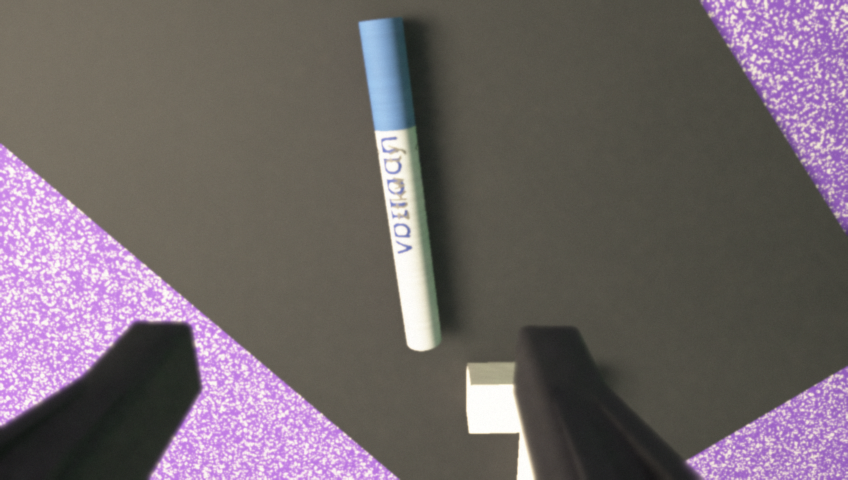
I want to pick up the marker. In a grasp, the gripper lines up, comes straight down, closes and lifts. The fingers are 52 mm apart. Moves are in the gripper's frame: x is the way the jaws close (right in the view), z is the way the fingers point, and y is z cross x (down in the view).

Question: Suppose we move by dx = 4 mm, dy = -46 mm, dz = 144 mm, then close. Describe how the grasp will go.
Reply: It's held firmly, and lifts cleanly.

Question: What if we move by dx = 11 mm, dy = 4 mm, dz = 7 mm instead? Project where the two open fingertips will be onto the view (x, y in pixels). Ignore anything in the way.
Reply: [277, 353] and [566, 357]

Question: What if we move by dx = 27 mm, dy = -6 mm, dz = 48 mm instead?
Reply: [382, 224] and [594, 227]

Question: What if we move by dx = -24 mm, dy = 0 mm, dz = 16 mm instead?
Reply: [101, 308] and [374, 312]
